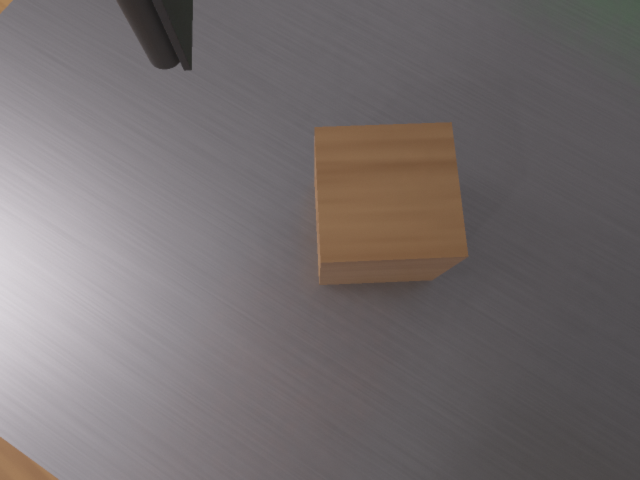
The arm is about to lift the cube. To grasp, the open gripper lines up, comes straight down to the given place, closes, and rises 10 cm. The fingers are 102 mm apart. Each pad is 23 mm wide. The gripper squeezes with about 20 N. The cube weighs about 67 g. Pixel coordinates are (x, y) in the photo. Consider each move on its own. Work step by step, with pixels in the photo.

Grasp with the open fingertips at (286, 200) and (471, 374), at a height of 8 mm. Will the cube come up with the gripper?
Way in: clear.
The fingers overlap it by 40 mm from their tips.
They meet a corner or a slope.
That's too steep for friction to hold.
Answer: No

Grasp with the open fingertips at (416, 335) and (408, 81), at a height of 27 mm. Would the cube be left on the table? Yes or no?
Way in: clear.
The fingers overlap it by 21 mm from their tips.
Width at the pads: 49 mm
Once gripped, the pads press on it head-on.
Weight: about 67 g
Center of mass: (379, 211), 14 mm horizontally from the middle of where it's gripped
The pads can hold that.
Answer: No

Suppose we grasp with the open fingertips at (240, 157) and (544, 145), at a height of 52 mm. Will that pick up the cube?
Way in: clear.
Between the pads: nothing. They close 4 mm short of it.
Answer: No

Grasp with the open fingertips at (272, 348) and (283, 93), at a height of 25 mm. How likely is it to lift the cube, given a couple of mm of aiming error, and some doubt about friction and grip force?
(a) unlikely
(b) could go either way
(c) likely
Way in: clear.
Between the pads: nothing. They close 2 mm to the side of it.
Answer: a

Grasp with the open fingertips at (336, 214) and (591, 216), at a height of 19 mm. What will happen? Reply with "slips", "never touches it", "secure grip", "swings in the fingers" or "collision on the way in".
Way in: a finger hits the cube at (336, 220).
Answer: collision on the way in
